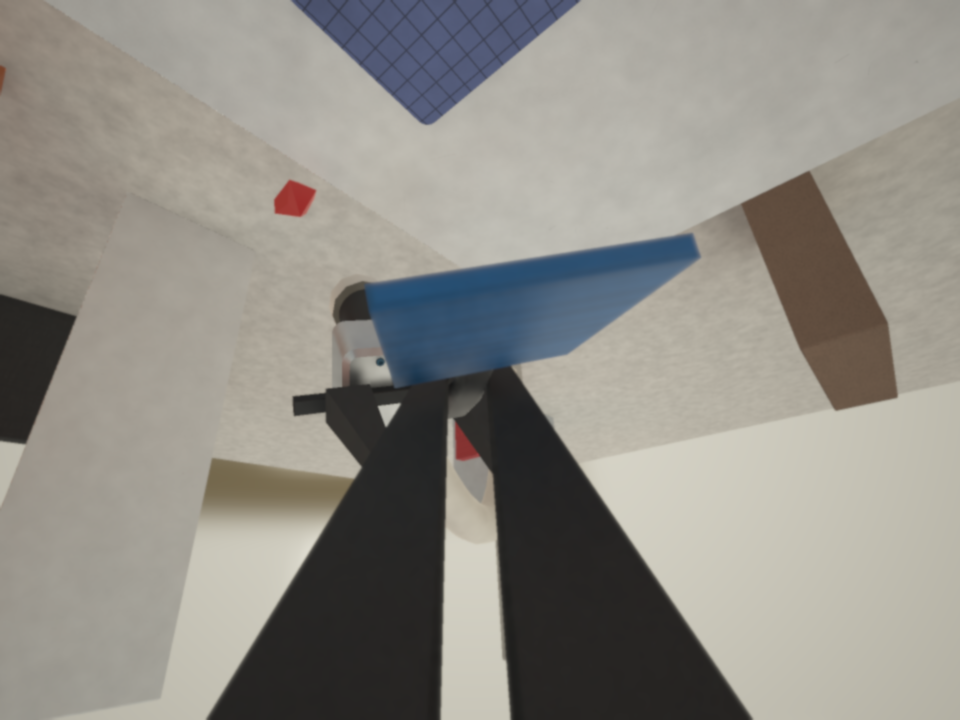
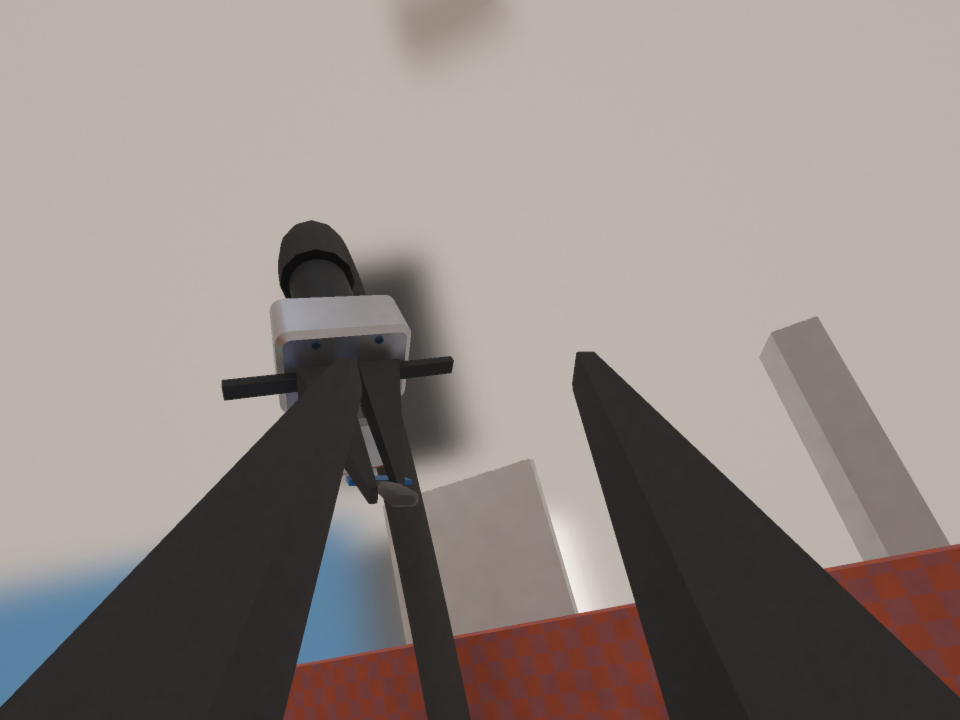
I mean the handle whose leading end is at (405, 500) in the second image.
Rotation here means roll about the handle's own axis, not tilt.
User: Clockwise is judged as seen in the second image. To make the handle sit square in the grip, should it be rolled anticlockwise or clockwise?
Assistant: anticlockwise
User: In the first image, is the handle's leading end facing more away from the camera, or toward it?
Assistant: away
